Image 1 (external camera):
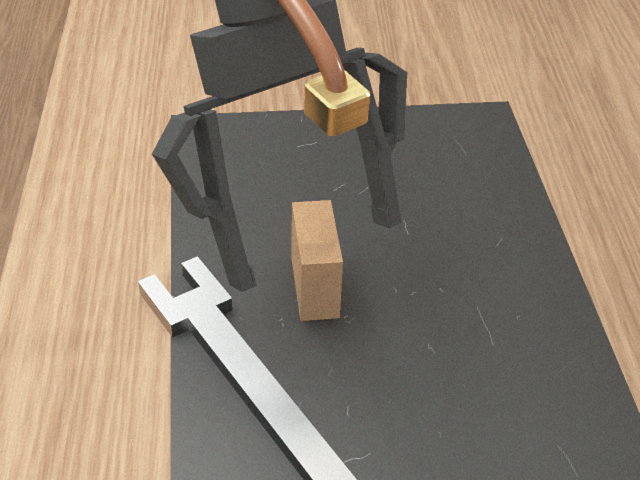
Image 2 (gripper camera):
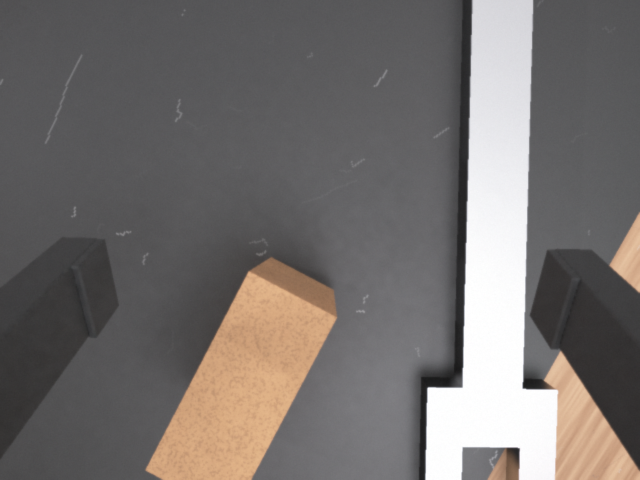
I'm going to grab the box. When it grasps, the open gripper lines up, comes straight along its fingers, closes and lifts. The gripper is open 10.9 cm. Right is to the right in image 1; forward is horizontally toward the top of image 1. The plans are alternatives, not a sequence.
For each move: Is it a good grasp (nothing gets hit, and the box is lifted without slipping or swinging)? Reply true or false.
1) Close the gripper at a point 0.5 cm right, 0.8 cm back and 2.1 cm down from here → false
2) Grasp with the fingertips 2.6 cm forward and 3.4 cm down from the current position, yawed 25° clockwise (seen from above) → true
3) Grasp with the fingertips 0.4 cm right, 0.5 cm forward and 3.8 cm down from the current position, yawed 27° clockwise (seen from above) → true
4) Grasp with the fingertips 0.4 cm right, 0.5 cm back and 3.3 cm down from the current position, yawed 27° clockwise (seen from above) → false
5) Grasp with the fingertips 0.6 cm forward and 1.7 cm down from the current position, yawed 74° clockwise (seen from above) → false
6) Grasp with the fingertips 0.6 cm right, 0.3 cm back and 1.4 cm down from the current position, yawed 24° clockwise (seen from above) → false
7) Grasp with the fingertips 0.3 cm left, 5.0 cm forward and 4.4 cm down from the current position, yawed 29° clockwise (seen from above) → true
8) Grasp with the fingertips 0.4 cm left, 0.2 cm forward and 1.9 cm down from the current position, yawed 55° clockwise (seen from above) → false
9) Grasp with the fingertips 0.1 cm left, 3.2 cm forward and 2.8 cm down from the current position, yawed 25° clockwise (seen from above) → true
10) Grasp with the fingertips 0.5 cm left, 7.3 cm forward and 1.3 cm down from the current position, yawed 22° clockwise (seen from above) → false
